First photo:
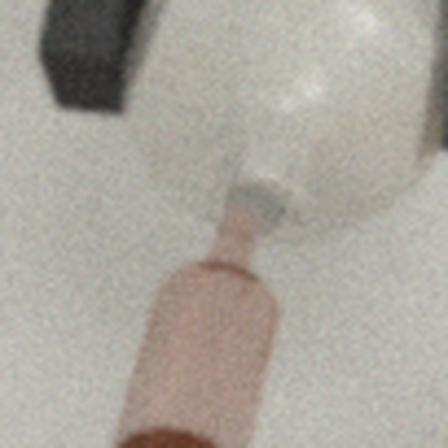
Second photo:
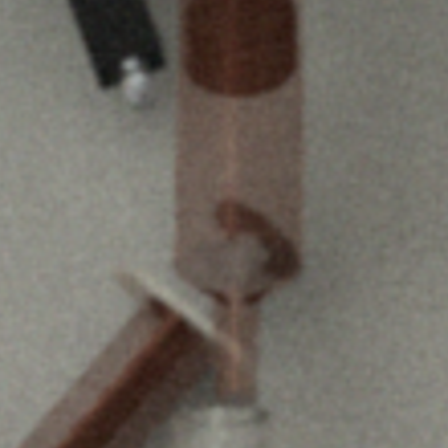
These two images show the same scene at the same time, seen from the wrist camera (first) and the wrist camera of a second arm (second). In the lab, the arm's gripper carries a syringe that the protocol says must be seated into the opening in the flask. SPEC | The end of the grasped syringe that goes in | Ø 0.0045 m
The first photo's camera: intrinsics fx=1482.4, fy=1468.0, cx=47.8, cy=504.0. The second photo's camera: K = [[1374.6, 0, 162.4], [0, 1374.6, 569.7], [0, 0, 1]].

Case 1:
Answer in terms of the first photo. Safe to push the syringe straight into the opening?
Not yet. Swing the syringe's tail end 5.1° toward the viewer, pivoting on its leading end. Move the syringe 1.1 mm to the right. Then push it straight in.

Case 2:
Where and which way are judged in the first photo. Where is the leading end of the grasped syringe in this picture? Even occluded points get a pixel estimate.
(240, 219)

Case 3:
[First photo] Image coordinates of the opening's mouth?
(253, 210)

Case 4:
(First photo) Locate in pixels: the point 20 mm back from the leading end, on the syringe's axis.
(204, 356)

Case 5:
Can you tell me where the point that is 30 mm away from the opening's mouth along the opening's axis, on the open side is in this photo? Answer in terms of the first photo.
(202, 402)

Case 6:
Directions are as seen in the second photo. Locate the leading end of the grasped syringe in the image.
(236, 400)

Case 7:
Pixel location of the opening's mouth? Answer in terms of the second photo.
(223, 415)

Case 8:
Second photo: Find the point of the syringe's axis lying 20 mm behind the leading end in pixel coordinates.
(238, 199)

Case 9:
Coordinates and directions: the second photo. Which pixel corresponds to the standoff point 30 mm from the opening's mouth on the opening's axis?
(226, 103)

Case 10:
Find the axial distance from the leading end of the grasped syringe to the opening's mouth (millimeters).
1.5

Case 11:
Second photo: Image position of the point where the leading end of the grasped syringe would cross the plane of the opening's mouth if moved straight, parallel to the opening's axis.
(236, 416)

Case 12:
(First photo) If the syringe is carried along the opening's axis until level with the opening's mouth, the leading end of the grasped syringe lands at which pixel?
(242, 210)

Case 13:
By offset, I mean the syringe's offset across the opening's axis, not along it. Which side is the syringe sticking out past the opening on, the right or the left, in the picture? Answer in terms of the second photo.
right
